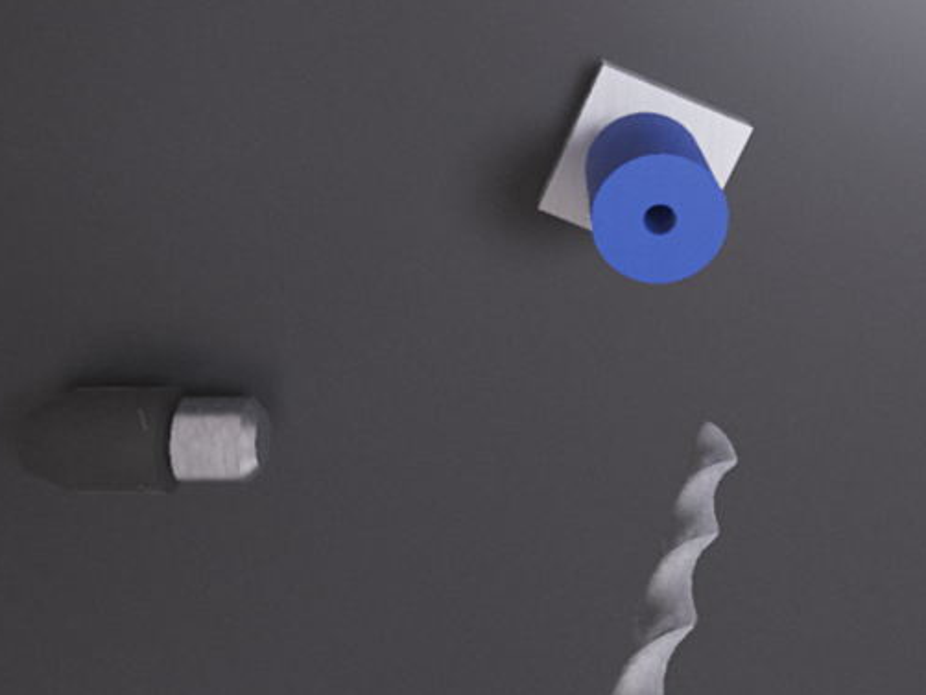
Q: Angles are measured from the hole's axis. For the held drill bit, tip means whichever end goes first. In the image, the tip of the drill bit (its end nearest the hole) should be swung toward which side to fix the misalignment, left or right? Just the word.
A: left

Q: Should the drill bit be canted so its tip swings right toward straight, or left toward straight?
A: Left

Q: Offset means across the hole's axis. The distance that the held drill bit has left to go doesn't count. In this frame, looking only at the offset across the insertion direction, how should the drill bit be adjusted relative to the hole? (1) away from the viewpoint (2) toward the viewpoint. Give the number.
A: 2

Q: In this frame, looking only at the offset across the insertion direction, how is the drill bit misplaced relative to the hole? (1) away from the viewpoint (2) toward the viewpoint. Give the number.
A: 1

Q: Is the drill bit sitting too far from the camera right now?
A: Yes

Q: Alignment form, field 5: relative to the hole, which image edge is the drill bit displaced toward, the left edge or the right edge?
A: Left edge

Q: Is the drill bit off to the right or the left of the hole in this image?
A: The left

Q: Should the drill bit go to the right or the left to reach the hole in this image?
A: The right
